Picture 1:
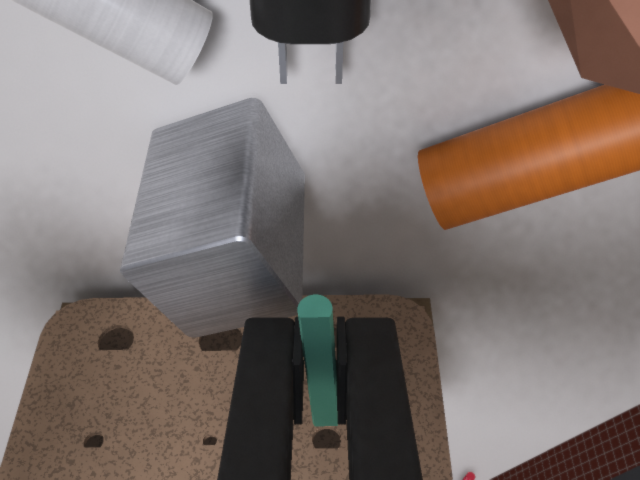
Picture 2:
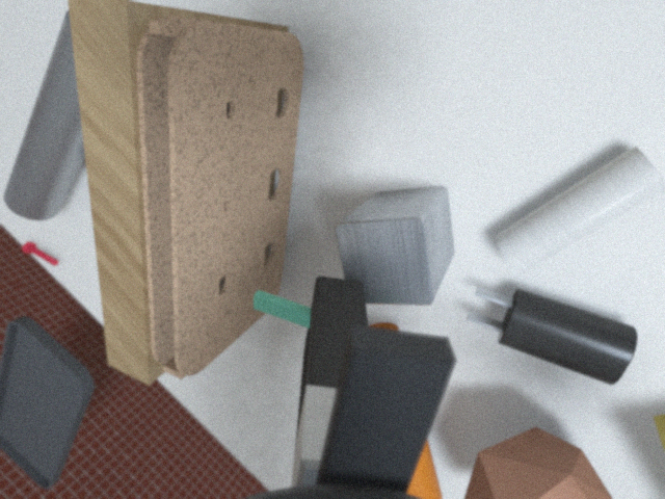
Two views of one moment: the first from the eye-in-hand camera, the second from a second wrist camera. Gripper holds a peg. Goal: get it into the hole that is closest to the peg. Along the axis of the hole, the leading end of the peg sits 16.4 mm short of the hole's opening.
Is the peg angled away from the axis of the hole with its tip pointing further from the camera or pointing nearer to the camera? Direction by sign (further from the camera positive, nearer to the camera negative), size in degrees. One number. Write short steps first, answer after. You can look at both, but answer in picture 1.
If it were straight, the peg would be seen about 24° from end-on
It's seen about 25° from end-on
Its tail end leans 25 - 24 = 1° further from the camera, so its tip points nearer to the camera
Final answer: -1
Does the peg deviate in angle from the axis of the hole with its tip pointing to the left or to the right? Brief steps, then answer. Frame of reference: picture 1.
Tip at [325, 418]
50 mm back along its center line: [315, 318]
If it were straight, that would be at [322, 321]
The difference has a component of 6.4 px to the left
At about 4.58 px/mm, that's 6.4 / 4.58 = 1.4 mm
Its tail end leans asin(1.4 / 50) = 2° that way, so its tip points to the right
Final answer: right
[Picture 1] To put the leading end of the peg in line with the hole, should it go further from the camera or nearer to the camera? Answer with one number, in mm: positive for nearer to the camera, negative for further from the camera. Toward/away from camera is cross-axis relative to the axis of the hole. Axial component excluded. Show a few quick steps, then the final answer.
Picture 1: tip at [325, 418], hole at [326, 439]
Picture 2: tip at [256, 299], hole at [223, 285]
Let g be the gap along the axis, d the offset away from picture 1's camera, and s the offset to the right in picture 1
s ≈ 0.0 mm
In picture 1 it looks 5.5 mm out along the axis: 0.38 g + 0.92 d = 5.5
In picture 2 it looks 13.9 mm out along the axis: 0.87 g + 0.38 d + 0.31 s = 13.9
Solving: g = 16.3 mm, d = -0.8 mm
Final answer: -0.8
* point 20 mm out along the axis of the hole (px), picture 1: [325, 410]
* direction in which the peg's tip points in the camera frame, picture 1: [0.05, 0.64, 0.77]
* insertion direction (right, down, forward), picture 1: [0.02, 0.63, 0.78]
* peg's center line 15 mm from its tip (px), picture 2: [290, 311]
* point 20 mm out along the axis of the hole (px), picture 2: [265, 301]
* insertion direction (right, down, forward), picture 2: [-0.90, -0.30, 0.31]
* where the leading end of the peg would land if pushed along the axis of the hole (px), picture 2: [222, 286]
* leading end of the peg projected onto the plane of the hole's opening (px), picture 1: [326, 442]
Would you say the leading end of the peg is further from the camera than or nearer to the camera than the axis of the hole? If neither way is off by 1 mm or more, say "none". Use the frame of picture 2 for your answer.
none
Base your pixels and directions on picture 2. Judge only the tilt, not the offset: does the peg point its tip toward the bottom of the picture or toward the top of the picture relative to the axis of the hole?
down
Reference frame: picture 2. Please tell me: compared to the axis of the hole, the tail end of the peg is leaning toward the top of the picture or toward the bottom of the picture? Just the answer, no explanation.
up
